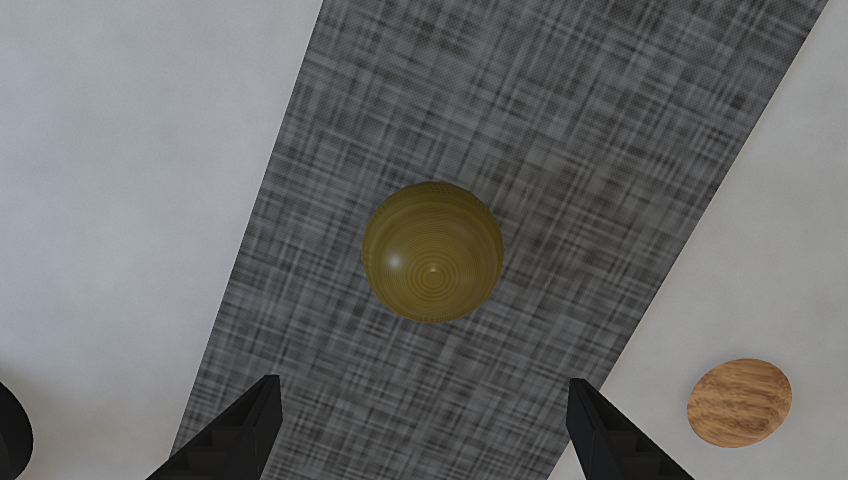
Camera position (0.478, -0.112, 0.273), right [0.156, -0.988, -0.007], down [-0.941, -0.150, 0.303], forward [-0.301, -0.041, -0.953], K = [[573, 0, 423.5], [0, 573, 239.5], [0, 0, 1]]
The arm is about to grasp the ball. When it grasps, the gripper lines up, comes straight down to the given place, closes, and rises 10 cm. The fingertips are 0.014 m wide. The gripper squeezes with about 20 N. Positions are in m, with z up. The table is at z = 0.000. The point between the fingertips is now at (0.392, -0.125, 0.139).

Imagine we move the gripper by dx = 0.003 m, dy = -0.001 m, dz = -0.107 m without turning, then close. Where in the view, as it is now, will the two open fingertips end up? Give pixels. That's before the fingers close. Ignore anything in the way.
(341, 256) and (515, 258)

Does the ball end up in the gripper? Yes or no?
Yes
